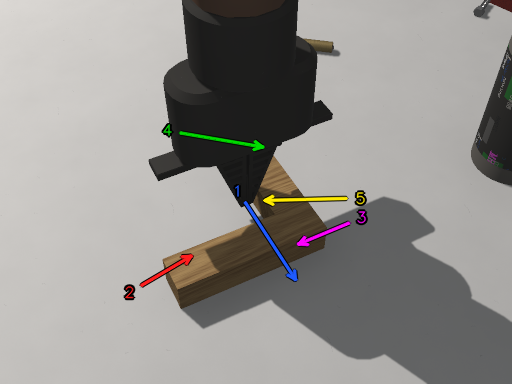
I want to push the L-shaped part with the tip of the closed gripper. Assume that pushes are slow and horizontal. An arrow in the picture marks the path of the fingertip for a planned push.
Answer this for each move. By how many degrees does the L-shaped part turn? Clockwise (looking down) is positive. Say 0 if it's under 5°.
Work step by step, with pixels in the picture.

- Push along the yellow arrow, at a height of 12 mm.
Center of mass: (253, 215)
Path: (346, 198) to (264, 200)
Looking along the push, its line passes 14 mm right of the center of mass.
Pushing on the right turns it counterclockwise.
Answer: -9
